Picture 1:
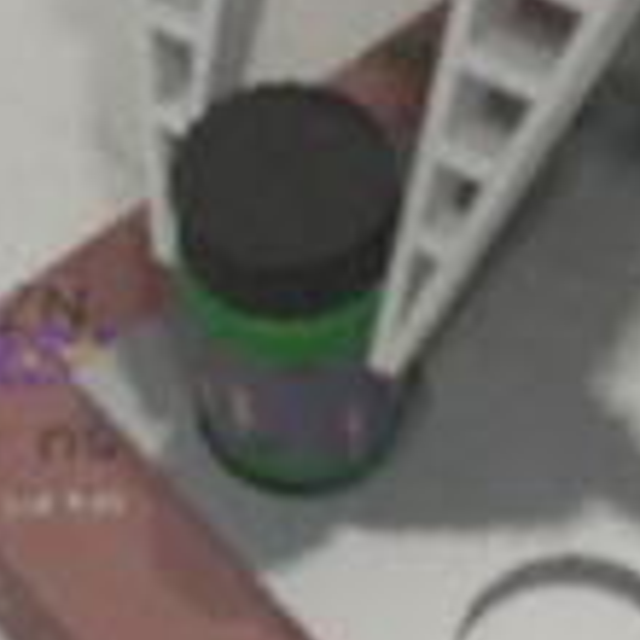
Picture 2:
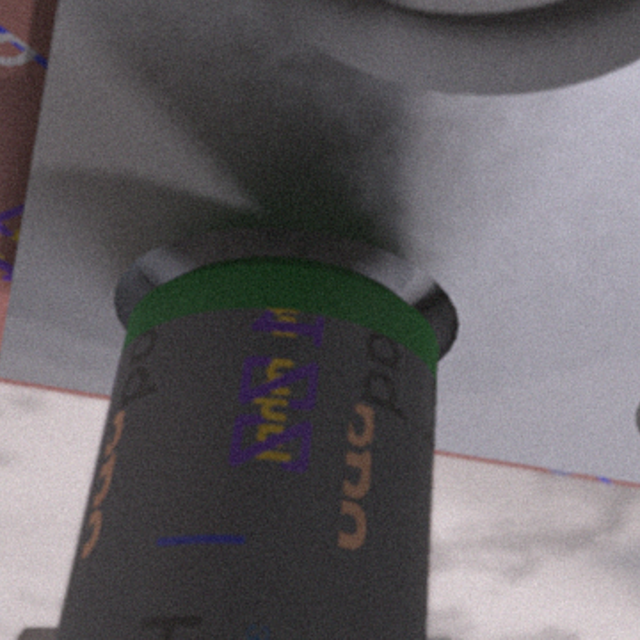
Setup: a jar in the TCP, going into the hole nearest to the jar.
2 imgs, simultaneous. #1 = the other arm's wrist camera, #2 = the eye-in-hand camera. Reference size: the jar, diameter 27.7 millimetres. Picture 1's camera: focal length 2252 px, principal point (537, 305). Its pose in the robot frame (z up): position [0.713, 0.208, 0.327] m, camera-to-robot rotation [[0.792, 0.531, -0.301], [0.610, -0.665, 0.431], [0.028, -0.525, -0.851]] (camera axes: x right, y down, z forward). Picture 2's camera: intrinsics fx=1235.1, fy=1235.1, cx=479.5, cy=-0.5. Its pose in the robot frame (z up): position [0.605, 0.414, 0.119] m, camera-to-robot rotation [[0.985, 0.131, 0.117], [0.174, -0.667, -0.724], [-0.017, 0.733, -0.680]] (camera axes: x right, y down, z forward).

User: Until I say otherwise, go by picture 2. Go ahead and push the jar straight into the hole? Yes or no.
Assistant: Yes. It's lined up and straight, so slide it straight in.
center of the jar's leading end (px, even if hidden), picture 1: (308, 397)
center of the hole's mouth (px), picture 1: (310, 395)
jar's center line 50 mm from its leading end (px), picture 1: (284, 181)
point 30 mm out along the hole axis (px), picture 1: (296, 275)
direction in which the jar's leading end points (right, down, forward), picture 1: [-0.03, 0.53, 0.85]
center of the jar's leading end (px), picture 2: (287, 324)
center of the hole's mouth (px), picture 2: (288, 320)
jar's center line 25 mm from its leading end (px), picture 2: (247, 620)
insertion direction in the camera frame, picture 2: [0.02, -0.73, 0.68]
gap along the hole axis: 0 mm
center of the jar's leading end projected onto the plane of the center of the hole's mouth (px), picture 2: (287, 322)
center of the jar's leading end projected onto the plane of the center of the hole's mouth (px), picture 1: (308, 397)
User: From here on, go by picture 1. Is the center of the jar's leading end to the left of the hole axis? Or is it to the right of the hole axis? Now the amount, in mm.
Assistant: 0 mm
